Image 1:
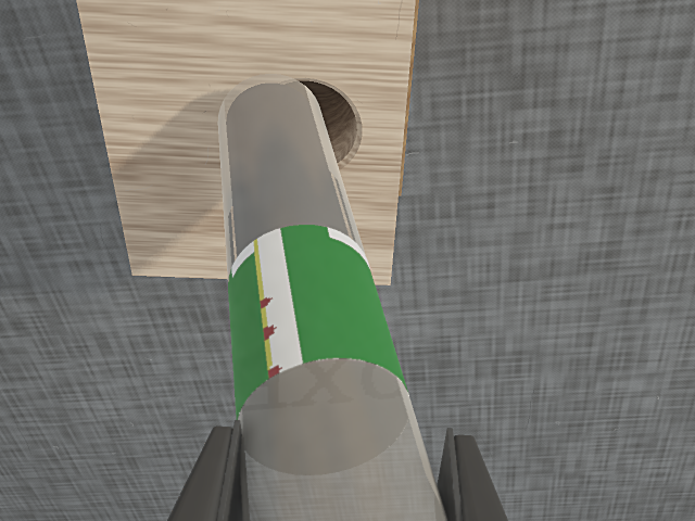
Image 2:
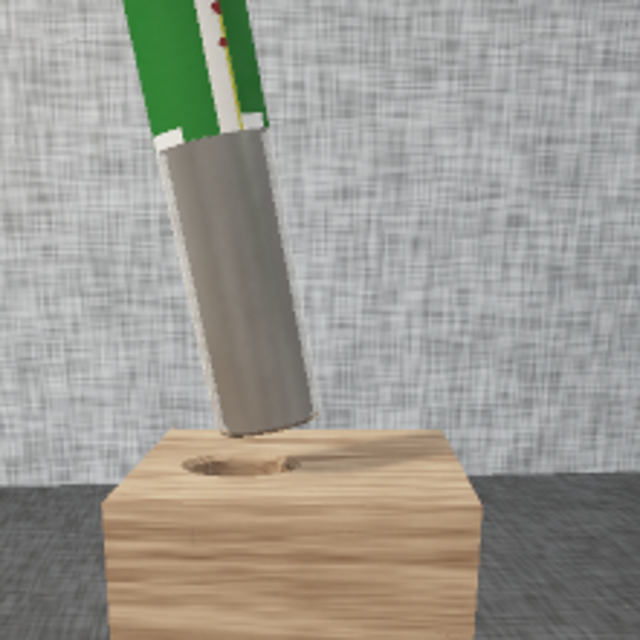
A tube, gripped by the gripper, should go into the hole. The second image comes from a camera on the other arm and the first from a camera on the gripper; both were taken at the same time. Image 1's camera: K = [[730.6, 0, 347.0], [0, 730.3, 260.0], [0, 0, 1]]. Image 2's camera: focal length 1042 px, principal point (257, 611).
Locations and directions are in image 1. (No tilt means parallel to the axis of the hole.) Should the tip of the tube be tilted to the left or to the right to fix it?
The tip should be tilted to the right.

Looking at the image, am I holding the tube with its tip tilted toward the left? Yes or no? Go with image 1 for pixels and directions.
Yes

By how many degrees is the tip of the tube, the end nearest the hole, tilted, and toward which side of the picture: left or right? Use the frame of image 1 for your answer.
11° to the left

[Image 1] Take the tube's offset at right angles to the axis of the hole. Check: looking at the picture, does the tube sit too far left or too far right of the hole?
Too far left

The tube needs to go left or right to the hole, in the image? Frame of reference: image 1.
Right

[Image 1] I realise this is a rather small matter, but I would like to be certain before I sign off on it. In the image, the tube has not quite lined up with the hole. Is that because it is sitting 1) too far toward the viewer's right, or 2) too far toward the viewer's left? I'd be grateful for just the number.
2

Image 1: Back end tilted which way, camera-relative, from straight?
Toward the camera.

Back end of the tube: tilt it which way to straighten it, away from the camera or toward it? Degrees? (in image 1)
Away from the camera, 3°

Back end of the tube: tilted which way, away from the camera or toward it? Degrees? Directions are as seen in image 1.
Toward the camera, 3°

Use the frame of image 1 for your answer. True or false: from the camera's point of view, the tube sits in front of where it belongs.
True

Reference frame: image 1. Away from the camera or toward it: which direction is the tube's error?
Toward the camera.
